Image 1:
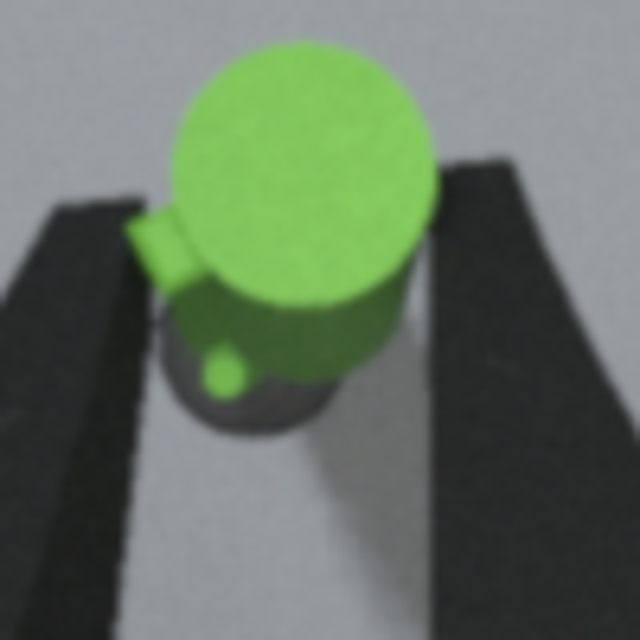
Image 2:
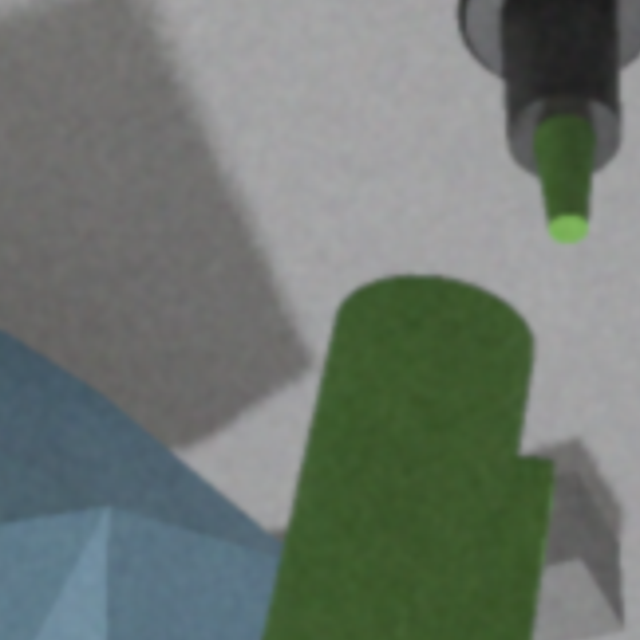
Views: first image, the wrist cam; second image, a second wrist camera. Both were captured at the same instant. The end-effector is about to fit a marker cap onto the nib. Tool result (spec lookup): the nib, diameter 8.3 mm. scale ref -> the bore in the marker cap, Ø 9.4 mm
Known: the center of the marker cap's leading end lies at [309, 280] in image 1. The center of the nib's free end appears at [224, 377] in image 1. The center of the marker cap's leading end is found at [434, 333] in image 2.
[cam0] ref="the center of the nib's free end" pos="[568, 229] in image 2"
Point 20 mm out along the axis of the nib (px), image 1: [194, 417]
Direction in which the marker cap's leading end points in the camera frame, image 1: [-0.04, 0.26, 0.96]
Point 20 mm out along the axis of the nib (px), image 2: [579, 462]
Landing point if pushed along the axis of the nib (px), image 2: [435, 266]
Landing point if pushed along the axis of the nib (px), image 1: [315, 272]
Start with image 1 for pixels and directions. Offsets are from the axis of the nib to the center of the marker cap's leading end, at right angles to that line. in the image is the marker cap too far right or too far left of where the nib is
too far right
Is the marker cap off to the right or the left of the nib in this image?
The right
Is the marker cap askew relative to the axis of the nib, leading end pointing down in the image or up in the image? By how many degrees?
Down, 11°
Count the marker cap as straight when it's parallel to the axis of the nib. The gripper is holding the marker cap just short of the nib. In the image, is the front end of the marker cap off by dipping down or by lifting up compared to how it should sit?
down
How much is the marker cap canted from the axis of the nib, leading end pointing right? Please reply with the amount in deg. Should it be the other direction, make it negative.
-3
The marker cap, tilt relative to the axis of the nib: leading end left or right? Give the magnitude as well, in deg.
Left, 3°
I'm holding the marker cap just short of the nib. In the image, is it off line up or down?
up
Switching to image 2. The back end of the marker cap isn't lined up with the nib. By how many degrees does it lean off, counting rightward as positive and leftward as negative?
-8°
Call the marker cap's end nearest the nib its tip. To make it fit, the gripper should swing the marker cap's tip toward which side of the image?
Left
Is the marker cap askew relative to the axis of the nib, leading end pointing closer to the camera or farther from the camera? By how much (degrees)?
Closer, 8°
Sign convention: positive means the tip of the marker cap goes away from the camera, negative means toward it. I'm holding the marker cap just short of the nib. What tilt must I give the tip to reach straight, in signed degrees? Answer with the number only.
8
